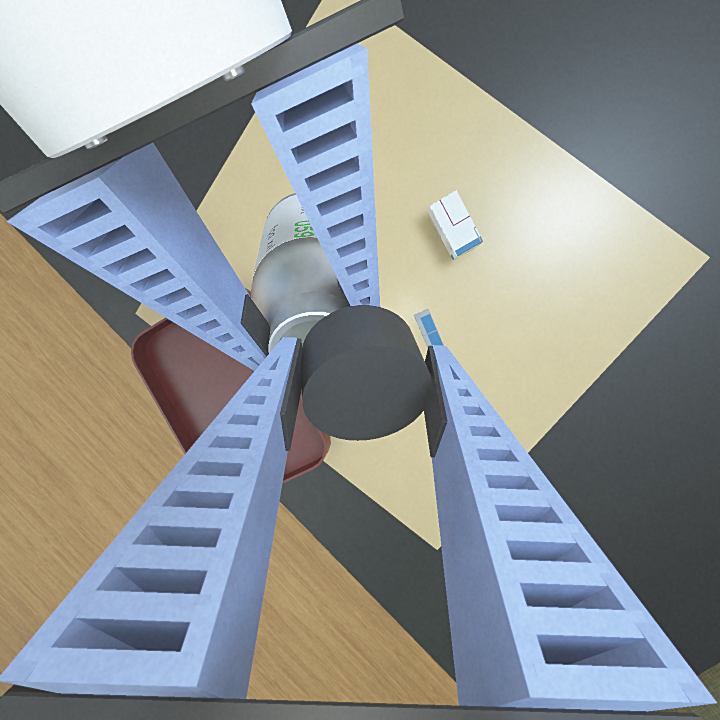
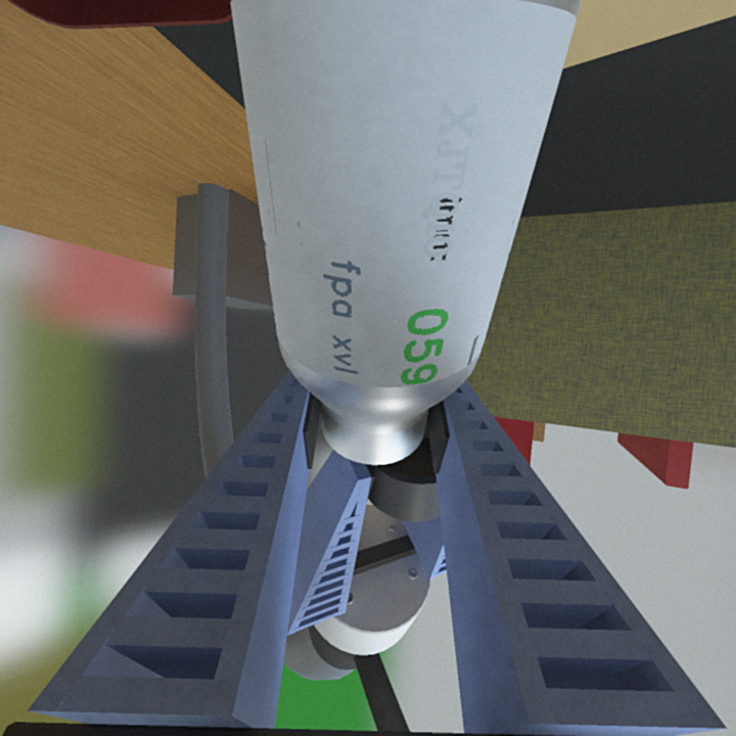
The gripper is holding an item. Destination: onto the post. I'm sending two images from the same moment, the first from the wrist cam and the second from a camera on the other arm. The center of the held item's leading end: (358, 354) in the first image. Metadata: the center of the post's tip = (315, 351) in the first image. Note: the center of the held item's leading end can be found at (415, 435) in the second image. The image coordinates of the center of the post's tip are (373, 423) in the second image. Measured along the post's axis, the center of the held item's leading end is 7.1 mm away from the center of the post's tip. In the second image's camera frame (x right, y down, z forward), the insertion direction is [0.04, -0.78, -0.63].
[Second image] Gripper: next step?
Move the item 14.7 mm left and 3.8 mm to the near side. Then push it straight on.
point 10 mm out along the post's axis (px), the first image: (316, 370)
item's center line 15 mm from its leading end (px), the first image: (365, 383)
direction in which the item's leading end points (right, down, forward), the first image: [-0.14, -0.63, 0.77]
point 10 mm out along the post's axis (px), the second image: (371, 443)
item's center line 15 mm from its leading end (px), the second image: (412, 462)
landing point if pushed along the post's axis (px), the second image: (418, 420)
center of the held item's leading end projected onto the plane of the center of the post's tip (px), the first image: (356, 341)
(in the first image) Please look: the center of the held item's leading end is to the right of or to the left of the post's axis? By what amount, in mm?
14.9 mm right
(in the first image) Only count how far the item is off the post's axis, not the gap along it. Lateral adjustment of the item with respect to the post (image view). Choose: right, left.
Left
